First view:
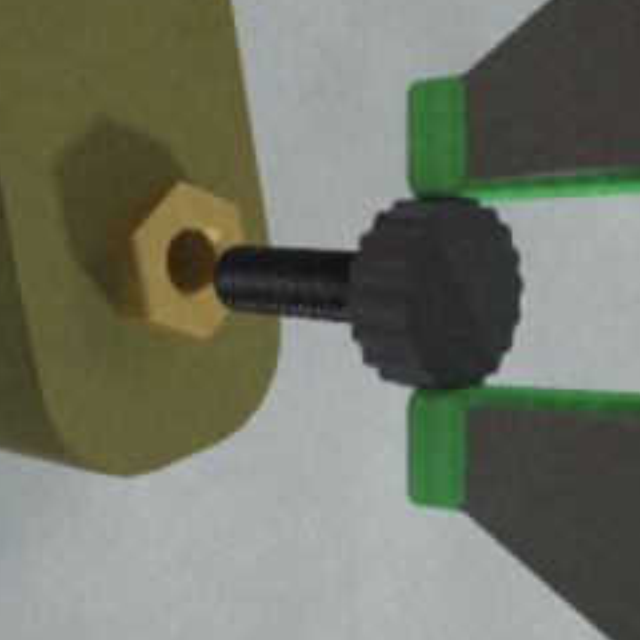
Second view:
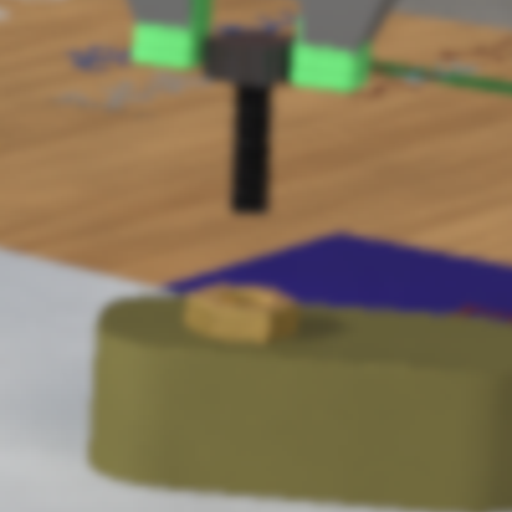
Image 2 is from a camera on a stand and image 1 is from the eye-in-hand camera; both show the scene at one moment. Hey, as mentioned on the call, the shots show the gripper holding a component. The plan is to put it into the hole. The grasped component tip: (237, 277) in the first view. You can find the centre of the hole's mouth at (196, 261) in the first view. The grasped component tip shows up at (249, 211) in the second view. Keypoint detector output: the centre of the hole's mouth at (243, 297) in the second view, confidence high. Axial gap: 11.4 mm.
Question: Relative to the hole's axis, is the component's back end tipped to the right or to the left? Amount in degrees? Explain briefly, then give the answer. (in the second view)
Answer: Tip at (249, 211)
20 mm back along its center line: (254, 73)
If it were straight, that would be at (258, 74)
The difference has a component of 4.6 px to the left
At about 7.21 px/mm, that's 4.6 / 7.21 = 0.6 mm
Its back end leans asin(0.6 / 20) = 2° that way, so its tip points to the right
Final answer: 2° left
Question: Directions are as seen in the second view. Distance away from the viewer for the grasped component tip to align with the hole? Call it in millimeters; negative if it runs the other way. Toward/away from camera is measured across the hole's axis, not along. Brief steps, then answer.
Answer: The second view: tip at (249, 211), hole at (243, 297)
The first view: tip at (237, 277), hole at (196, 261)
Let g be the gap along the axis, d the offset away from the second view's camera, and s the offset to the right in the second view
s ≈ 0.0 mm
In the second view it looks 12.3 mm out along the axis: 0.97 g + 0.24 d = 12.3
In the first view it looks 3.6 mm out along the axis: 0.65 g - 0.73 d - 0.21 s = 3.6
Solving: g = 11.4 mm, d = 5.2 mm
Final answer: -5.2
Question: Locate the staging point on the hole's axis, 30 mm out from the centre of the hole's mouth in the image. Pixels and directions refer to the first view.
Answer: (442, 265)
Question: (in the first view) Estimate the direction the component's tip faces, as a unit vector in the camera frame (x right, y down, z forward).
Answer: [-0.72, -0.06, 0.69]
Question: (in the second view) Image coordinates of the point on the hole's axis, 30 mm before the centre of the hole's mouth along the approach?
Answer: (257, 90)
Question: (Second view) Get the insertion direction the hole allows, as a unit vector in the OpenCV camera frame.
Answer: [-0.02, 0.97, 0.24]
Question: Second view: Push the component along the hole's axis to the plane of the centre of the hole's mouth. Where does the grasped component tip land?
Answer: (243, 288)
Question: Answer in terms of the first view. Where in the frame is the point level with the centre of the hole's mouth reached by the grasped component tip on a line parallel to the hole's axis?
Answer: (155, 275)
